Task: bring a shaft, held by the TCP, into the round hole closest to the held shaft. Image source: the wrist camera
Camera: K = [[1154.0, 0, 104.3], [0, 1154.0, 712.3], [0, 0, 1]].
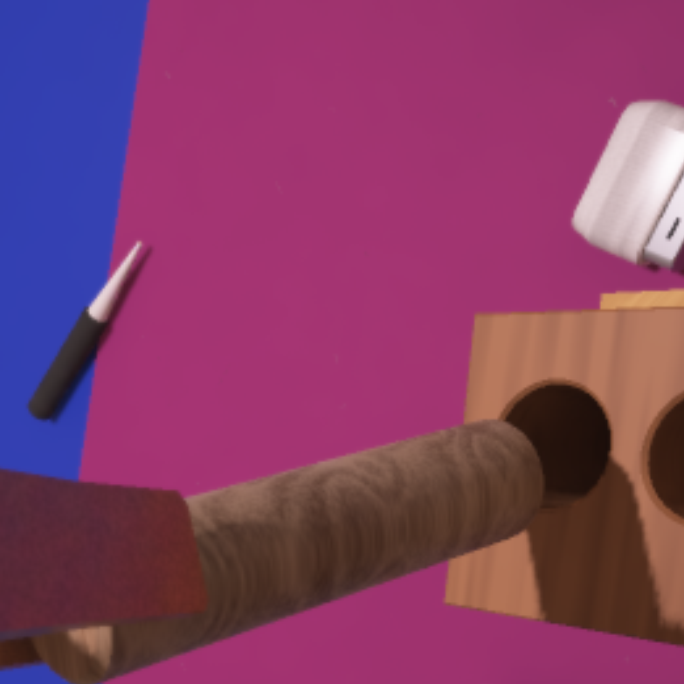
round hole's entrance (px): (549, 446)
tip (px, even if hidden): (495, 479)
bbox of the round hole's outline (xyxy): [494, 384, 608, 508]
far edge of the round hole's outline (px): (494, 449)
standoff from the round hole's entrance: 16 mm
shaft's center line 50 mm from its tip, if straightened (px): (244, 491)
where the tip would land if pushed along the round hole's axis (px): (556, 476)
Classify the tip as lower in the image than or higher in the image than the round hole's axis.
lower
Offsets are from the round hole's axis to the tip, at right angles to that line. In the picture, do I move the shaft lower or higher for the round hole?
Move it higher in the picture.
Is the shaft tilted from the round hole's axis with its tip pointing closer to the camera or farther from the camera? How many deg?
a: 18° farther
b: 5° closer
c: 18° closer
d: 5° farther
b
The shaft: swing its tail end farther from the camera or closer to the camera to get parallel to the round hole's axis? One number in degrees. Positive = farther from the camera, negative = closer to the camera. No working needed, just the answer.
-5
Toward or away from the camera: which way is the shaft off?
Toward the camera
